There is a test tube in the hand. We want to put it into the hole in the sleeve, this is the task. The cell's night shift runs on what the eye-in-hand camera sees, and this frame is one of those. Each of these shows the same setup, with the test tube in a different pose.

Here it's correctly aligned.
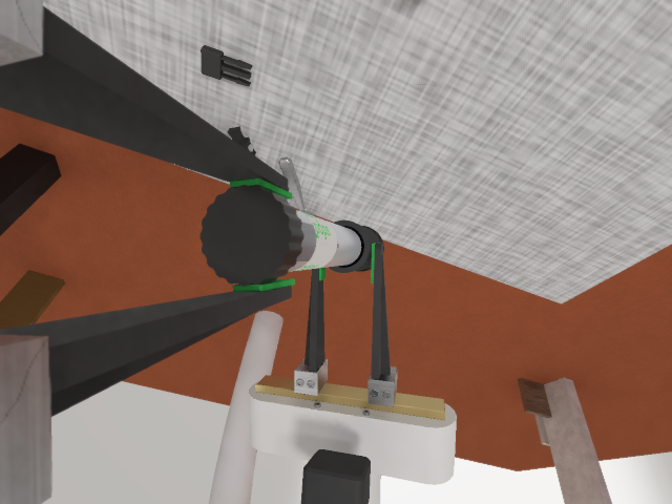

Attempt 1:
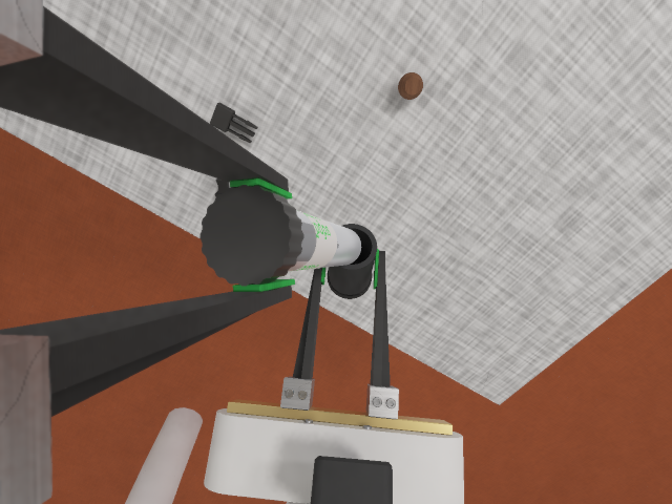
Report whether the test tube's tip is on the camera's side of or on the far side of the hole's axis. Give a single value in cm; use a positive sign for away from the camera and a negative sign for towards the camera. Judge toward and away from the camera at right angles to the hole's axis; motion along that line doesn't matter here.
-0.5

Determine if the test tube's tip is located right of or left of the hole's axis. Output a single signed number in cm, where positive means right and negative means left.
-0.6

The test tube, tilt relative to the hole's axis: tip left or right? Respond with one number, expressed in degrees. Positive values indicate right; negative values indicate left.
13
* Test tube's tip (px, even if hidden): (343, 246)

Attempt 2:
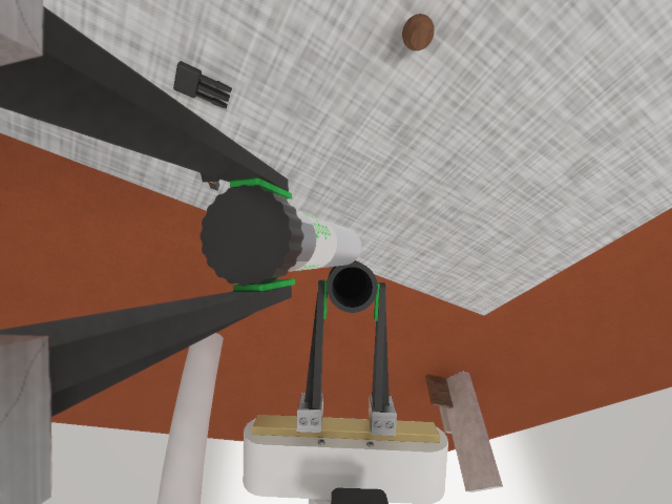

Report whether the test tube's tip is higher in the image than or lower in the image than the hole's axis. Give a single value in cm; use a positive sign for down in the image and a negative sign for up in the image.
-2.7

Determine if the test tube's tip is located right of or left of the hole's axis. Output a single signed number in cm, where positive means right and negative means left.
-0.6

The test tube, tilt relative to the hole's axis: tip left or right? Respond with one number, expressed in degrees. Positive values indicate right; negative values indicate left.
14
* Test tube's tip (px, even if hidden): (343, 246)

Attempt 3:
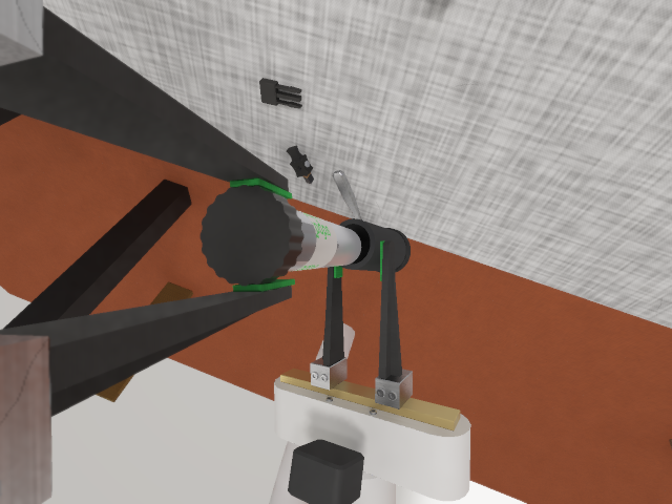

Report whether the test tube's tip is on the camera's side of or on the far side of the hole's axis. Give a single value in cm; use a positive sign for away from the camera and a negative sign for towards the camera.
0.0

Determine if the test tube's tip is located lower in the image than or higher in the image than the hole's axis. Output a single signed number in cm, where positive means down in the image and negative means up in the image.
0.3

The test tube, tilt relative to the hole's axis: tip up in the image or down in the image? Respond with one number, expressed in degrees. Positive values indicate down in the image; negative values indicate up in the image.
-1
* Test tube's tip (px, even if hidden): (343, 246)
